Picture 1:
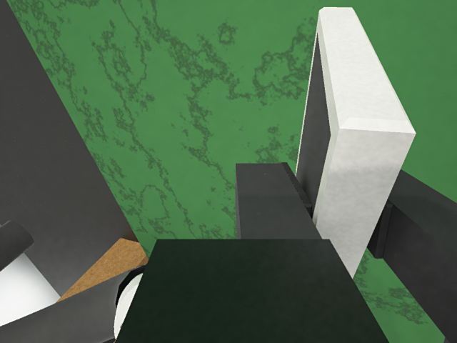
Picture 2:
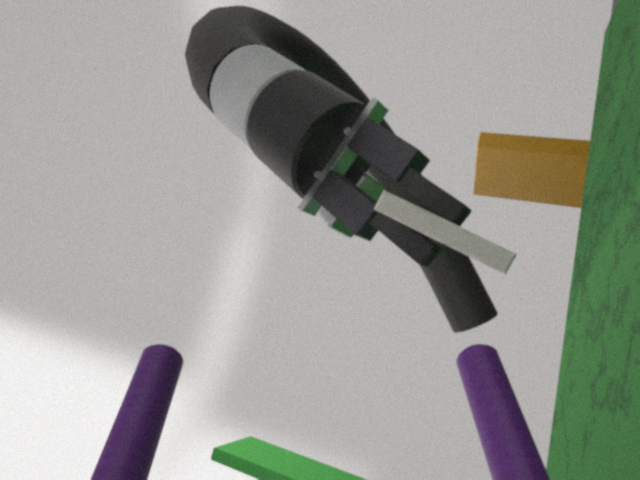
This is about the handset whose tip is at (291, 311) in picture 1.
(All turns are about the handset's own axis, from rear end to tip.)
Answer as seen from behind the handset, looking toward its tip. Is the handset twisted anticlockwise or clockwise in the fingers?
Clockwise
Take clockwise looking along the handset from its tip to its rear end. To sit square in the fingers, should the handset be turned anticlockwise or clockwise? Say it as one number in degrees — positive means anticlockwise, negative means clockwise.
-10.1
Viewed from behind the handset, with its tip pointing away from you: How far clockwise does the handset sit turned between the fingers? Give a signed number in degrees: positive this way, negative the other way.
10.1
